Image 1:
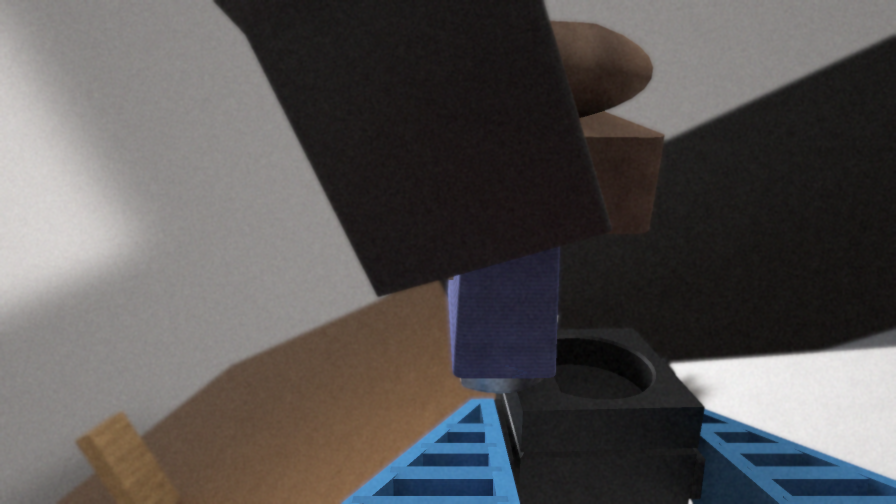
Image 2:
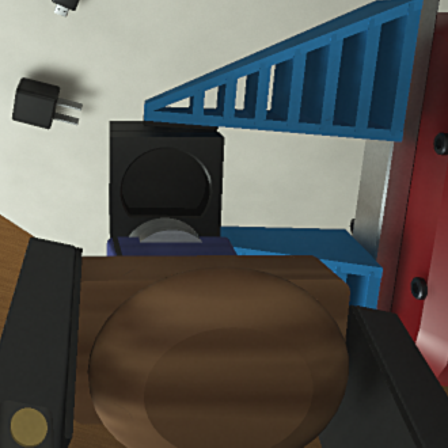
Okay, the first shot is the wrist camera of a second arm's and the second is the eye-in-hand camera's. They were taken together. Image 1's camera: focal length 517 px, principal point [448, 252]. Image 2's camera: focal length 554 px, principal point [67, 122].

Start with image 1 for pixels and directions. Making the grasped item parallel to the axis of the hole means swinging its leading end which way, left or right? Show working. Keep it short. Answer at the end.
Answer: Leading end at [492, 357]
10 mm back along its center line: [495, 306]
If it were straight, that would be at [494, 304]
The difference has a component of 1.7 px right
At about 6.0 px/mm, that's 1.7 / 6.0 = 0.3 mm
Its back end leans asin(0.3 / 10) = 2° that way, so its leading end points left
Final answer: right
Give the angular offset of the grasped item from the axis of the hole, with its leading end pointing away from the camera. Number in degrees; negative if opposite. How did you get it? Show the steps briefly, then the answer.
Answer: If it were straight, the grasped item would be seen about 62° from end-on
It's seen about 57° from end-on
Its back end leans 62 - 57 = 5° towards the camera, so its leading end points away from the camera
Final answer: 5
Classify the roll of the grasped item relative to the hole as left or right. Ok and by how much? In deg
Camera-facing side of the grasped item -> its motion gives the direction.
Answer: left, 1°
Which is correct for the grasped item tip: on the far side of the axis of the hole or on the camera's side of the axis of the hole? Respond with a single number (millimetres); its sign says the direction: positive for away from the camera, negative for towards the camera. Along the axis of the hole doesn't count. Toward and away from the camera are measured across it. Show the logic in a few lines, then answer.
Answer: Image 1: leading end at [492, 357], hole at [586, 363]
Image 2: leading end at [162, 255], hole at [165, 191]
Let g be the gap along the axis, d the offset away from image 1's camera, and s the offset to the right in image 1
s ≈ -16.1 mm
In image 1 it looks -1.4 mm out along the axis: 0.88 g + 0.46 d + 0.04 s = -1.4
In image 2 it looks -6.4 mm across the axis (right is positive): -0.82 d + 0.57 s = -6.4
Solving: g = 0.9 mm, d = -3.4 mm
Final answer: -3.4
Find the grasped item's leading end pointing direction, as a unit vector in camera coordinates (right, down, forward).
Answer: [-0.02, 0.93, 0.37]
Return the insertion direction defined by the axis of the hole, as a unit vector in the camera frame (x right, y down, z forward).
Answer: [0.00, 0.96, 0.29]
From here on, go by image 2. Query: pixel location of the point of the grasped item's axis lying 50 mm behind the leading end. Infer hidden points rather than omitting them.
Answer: [223, 382]
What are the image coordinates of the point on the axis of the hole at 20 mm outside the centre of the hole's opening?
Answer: [176, 220]
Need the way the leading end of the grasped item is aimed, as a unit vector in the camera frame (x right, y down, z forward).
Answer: [-0.03, -0.17, 0.98]
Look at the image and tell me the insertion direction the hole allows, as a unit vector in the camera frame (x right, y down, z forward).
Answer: [0.06, -0.18, 0.98]
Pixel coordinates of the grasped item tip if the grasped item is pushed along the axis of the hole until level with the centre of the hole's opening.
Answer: [161, 254]
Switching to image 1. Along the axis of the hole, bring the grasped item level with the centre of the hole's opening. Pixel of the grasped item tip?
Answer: [492, 363]
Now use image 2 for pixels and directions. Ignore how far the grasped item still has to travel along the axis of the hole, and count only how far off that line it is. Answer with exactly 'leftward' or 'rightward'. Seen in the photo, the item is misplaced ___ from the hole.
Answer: leftward
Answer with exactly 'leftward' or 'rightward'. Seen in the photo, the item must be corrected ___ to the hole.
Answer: rightward
